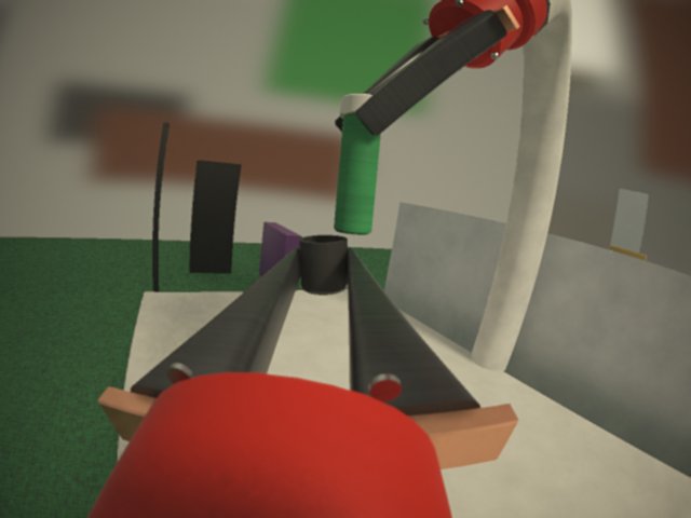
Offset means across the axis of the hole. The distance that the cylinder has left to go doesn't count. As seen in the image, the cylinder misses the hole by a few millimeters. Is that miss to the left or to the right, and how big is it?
To the right, 14.5 mm
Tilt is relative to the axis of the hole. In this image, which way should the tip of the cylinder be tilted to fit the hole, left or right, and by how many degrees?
Right, 5 degrees
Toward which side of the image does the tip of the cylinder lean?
Left
